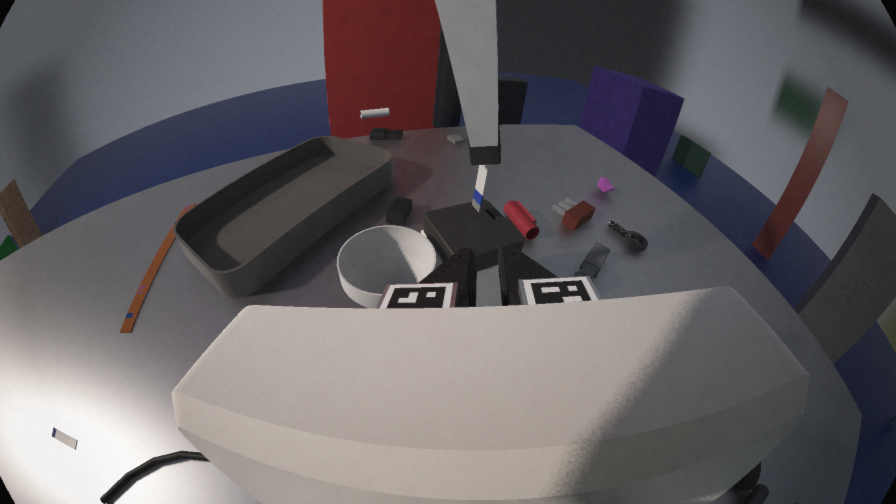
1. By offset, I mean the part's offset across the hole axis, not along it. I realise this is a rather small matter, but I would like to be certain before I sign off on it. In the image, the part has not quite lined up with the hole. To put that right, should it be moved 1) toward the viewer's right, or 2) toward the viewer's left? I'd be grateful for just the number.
1
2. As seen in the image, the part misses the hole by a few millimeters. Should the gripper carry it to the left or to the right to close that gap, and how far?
To the right, 8.4 mm
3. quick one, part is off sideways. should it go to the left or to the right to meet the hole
to the right
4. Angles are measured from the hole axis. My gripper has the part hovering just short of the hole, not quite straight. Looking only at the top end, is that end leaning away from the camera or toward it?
Away from the camera.
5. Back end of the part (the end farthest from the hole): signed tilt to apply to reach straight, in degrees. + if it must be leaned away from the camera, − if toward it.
-4°
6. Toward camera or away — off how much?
3.2 mm toward the camera.
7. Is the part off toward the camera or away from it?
toward
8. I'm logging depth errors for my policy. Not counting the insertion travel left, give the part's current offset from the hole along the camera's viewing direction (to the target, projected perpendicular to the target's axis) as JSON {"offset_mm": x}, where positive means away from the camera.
{"offset_mm": -3.2}
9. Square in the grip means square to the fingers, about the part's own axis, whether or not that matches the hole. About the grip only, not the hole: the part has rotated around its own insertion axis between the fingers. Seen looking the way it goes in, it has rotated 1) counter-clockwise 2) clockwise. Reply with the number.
1
